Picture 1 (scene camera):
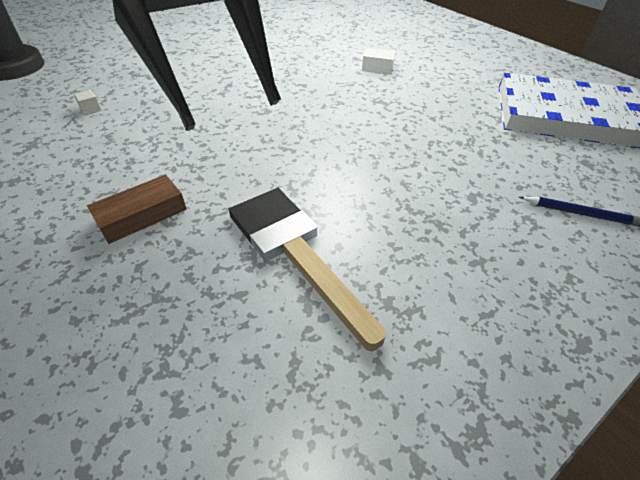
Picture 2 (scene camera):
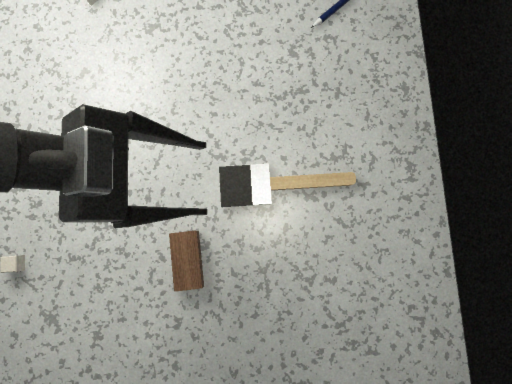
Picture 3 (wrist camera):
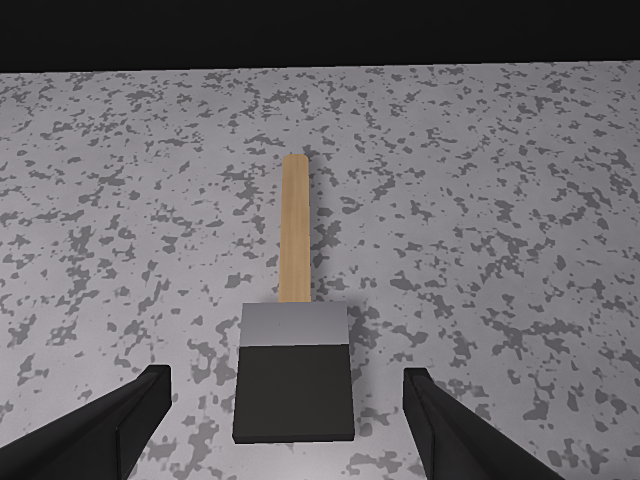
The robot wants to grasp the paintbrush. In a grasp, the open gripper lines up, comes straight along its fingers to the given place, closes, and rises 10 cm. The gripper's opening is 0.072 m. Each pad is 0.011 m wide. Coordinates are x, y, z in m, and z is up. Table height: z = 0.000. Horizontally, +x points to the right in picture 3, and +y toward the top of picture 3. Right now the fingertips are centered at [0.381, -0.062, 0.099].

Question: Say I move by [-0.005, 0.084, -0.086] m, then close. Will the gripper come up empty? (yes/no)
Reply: no

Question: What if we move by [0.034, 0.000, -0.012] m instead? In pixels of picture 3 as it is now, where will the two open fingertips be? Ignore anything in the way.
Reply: [282, 399] and [500, 402]

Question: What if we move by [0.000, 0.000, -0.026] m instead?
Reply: [188, 413] and [392, 416]

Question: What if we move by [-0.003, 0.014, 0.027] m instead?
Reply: [148, 303] and [400, 306]
